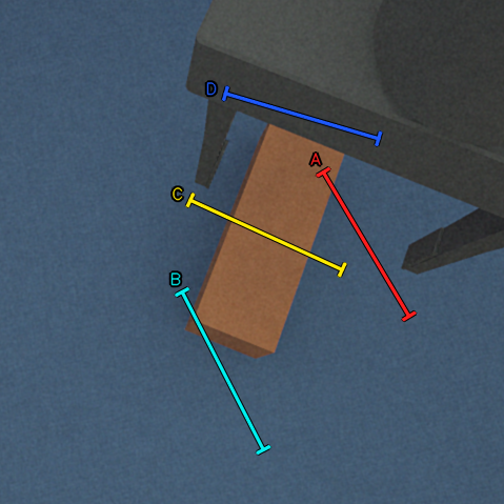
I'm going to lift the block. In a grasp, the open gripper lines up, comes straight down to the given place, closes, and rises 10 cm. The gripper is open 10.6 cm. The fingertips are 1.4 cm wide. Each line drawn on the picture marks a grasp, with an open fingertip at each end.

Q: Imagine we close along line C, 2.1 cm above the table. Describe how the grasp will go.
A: It's held firmly, and lifts cleanly.
